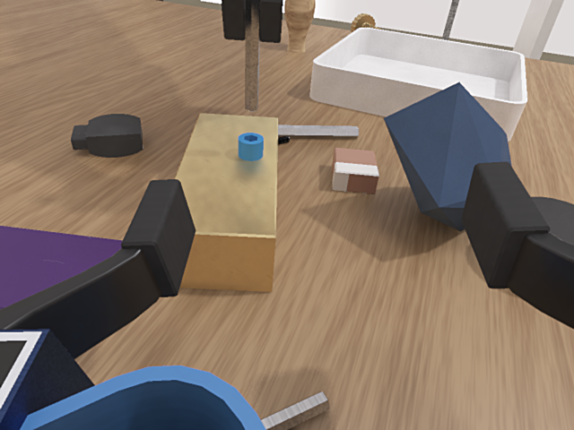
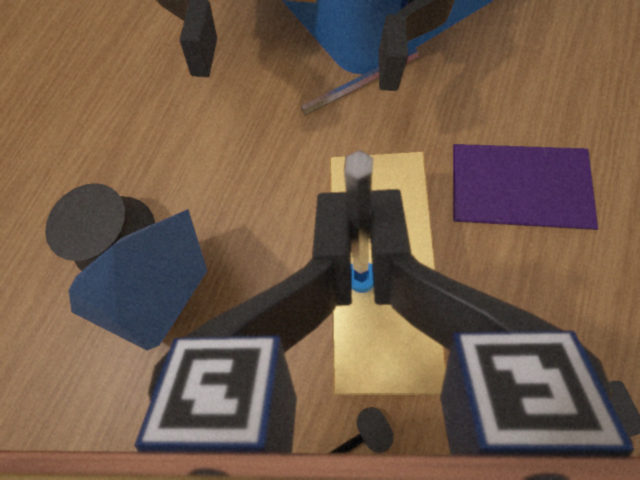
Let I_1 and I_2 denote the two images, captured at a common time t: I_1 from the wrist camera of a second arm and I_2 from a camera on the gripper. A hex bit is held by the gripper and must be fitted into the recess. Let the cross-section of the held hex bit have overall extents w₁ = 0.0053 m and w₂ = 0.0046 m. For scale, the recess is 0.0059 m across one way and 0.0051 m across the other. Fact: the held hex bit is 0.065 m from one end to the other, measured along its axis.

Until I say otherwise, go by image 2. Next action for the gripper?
Turn the hex bit 7° anticlockwise, as seen from its rear end. Then push it straight in.
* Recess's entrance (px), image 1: [250, 138]
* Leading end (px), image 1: [251, 109]
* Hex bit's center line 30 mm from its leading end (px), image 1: [252, 22]
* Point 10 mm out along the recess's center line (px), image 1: [251, 113]
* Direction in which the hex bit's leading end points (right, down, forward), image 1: [-0.06, 0.80, 0.59]
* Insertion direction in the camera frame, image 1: [-0.06, 0.80, 0.60]
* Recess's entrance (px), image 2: [361, 274]
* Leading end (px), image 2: [361, 265]
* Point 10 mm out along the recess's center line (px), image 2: [361, 266]
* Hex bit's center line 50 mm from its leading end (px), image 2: [359, 200]
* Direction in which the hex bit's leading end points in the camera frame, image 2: [0.10, 0.32, 0.94]
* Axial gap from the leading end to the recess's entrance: 11.8 mm
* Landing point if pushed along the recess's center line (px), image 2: [361, 274]
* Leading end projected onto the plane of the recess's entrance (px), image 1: [250, 138]
